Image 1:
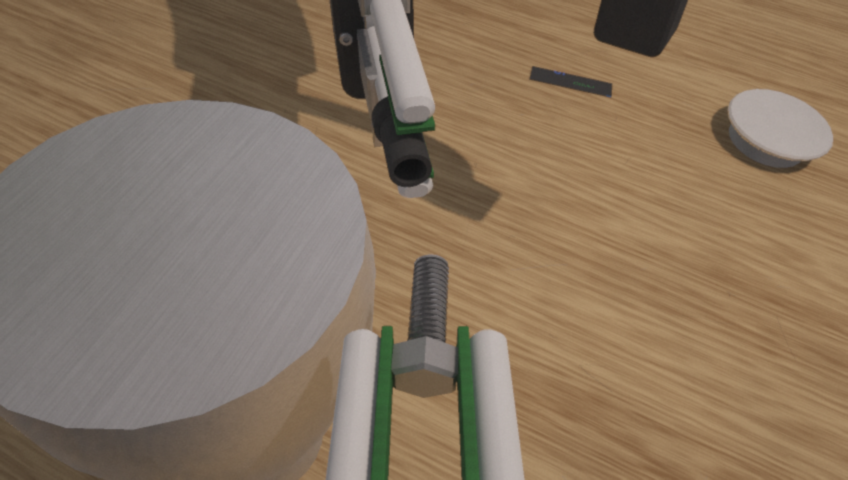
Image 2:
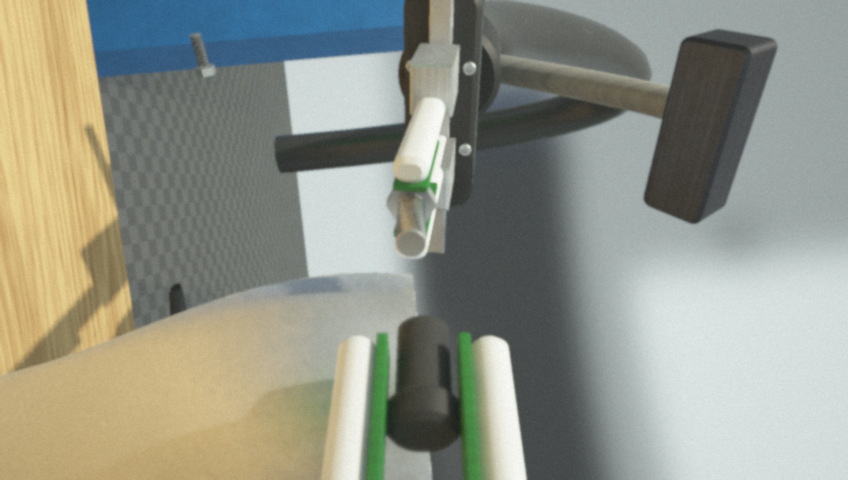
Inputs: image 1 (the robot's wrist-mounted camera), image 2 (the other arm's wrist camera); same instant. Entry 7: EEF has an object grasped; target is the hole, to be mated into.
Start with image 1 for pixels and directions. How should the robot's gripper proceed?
Tilt the object's rear end 14° right, pivoting on its tip. Move the object 3 mm toward the camera. Then slide it straight in.
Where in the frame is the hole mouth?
(410, 171)
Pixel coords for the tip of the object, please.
(431, 264)
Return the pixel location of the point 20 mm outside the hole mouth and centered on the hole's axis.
(425, 230)
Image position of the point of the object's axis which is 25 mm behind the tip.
(425, 366)
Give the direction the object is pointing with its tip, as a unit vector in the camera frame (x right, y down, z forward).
[0.06, -0.77, 0.63]
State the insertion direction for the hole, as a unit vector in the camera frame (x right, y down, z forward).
[-0.18, -0.75, 0.63]
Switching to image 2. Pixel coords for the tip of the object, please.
(411, 244)
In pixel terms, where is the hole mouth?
(423, 332)
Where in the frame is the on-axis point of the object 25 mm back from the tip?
(411, 202)
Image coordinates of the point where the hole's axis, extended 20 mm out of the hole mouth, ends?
(423, 265)
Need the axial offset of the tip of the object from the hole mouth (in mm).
28 mm
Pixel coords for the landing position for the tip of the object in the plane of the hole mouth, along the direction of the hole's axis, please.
(409, 331)
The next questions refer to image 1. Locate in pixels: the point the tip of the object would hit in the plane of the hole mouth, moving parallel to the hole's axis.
(410, 180)
